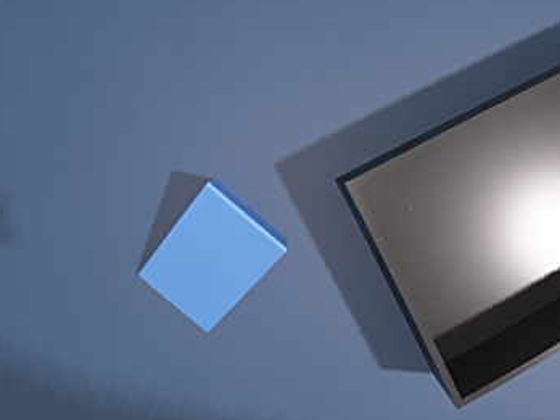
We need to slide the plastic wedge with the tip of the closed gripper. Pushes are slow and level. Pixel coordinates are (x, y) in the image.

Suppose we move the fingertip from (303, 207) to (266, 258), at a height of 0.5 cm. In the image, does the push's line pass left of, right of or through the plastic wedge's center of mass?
Right of it

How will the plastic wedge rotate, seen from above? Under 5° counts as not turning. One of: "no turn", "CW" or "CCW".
CW
